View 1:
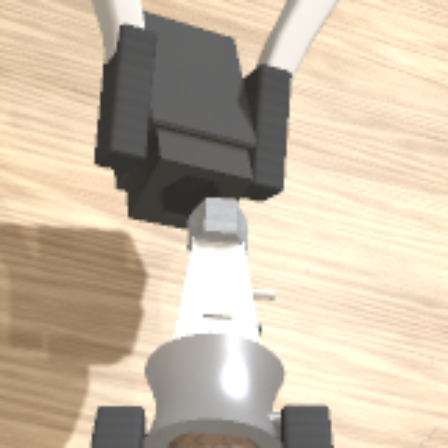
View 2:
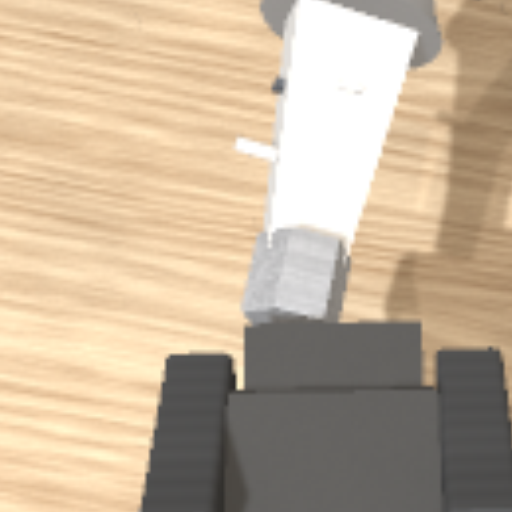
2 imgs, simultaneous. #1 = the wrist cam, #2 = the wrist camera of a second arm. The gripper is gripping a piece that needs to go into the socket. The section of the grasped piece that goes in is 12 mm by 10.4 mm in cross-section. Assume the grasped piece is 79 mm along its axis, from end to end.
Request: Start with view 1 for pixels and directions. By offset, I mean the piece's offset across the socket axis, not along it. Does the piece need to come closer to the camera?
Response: Yes.
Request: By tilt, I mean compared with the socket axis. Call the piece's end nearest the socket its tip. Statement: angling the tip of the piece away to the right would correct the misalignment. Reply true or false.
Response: false
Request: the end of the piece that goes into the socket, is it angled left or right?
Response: right
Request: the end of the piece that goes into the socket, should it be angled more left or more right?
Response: left
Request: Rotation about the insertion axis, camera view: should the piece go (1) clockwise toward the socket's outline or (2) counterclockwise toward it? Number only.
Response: 1
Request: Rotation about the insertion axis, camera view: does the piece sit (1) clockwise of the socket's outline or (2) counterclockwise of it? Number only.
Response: 2
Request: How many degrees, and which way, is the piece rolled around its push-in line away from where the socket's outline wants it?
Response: 18° counterclockwise.
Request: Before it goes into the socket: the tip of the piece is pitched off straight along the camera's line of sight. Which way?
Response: Away from the lens
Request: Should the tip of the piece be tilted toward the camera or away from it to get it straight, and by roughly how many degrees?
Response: Toward the camera, 9°
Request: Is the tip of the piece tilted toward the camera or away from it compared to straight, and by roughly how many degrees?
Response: Away from the camera, 9°
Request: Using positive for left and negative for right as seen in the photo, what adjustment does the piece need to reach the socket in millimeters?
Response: +5.0 mm
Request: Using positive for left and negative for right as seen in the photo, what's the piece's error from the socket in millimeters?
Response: -5.0 mm
